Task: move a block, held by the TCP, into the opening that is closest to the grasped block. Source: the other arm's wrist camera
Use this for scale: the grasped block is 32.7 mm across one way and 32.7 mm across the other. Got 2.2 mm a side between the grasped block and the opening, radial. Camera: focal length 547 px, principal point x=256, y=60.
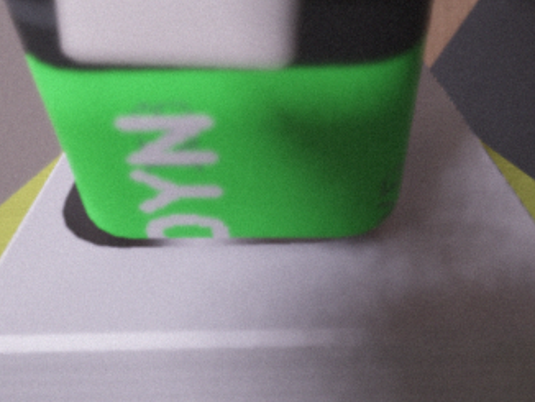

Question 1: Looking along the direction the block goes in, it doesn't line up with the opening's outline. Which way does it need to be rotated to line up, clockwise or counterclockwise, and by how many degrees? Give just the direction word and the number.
counterclockwise 1.8
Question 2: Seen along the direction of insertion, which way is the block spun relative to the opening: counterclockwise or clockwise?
It's spun clockwise.
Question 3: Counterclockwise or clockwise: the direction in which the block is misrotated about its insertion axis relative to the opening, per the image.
clockwise
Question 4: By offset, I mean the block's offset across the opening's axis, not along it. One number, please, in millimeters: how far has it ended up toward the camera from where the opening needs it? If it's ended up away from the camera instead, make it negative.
+5.6 mm
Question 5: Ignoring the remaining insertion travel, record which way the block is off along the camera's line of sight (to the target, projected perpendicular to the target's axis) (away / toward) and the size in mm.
Toward, 5.6 mm
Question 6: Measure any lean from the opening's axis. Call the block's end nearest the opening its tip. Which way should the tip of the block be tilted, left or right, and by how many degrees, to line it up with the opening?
Left, 1.7 degrees
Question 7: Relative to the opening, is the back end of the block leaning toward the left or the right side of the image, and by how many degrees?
Toward the left side, 1.7 degrees
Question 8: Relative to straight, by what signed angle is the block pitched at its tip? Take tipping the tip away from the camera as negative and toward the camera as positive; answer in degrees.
-14.9°
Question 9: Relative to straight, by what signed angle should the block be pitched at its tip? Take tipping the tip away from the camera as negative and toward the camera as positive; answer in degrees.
+14.9°
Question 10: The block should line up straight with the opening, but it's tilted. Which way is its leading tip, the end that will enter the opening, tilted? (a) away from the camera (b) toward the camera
a
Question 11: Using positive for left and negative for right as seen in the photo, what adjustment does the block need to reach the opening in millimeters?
+2.3 mm
